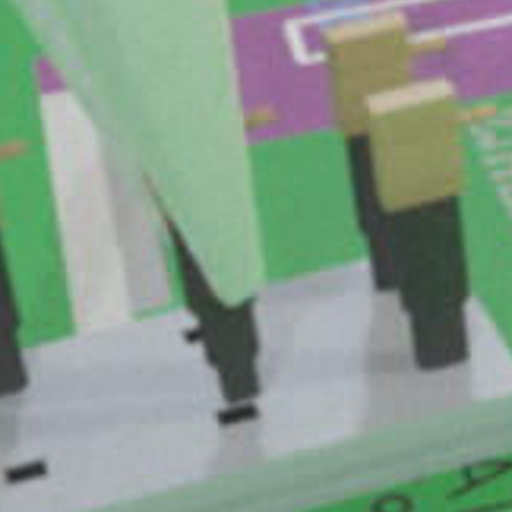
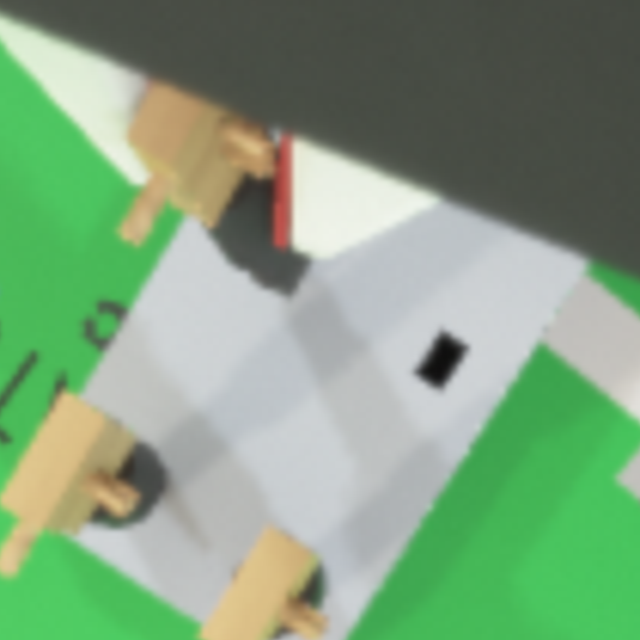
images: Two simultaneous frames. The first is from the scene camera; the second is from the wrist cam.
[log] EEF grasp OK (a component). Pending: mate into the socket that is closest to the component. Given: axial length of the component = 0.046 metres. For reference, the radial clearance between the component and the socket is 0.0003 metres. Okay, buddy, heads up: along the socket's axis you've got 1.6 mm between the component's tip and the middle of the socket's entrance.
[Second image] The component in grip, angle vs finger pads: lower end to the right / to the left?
Right

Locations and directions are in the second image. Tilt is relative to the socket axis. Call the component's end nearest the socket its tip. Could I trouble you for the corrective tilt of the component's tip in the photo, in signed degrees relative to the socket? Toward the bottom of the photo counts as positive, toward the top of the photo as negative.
-4.9°

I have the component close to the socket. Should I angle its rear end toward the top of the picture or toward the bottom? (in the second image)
Bottom

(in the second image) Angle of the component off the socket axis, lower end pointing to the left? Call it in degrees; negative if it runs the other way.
-4.8

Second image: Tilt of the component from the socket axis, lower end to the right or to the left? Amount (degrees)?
4.8° right

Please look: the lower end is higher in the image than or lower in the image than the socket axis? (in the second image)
Lower

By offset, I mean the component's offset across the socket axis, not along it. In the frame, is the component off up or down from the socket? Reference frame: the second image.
down

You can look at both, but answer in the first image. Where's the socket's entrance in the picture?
(237, 414)

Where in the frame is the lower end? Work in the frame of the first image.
(241, 394)

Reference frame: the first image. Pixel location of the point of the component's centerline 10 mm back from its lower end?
(229, 336)

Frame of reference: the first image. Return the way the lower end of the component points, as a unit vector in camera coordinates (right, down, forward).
[0.12, 0.74, 0.66]

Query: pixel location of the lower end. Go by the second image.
(290, 274)

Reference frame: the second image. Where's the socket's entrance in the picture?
(283, 257)

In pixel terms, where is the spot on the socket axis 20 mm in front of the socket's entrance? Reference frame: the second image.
(263, 209)

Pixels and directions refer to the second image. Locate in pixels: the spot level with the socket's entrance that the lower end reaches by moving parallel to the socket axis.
(291, 277)

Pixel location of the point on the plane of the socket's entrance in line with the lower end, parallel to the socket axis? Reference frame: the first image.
(243, 404)
